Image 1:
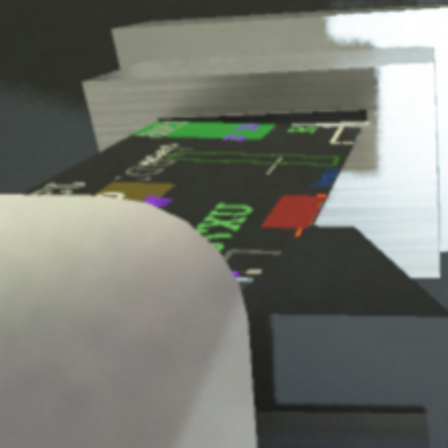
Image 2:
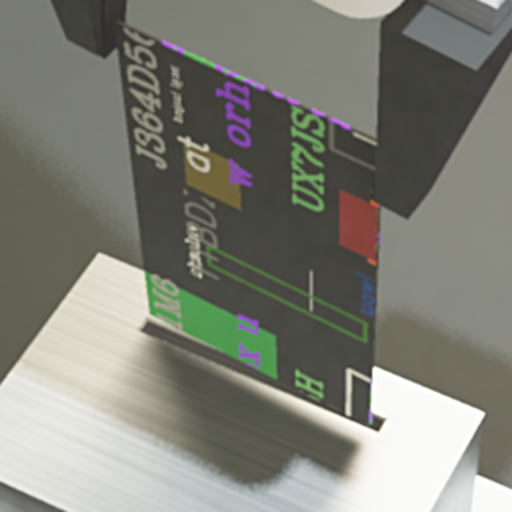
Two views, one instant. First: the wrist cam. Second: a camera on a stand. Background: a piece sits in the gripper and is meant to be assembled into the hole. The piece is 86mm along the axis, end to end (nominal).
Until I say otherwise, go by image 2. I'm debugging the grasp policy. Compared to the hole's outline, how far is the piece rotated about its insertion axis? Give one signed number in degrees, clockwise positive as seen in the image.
4°
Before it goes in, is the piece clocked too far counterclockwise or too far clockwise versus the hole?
clockwise
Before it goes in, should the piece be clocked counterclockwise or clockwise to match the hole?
counterclockwise
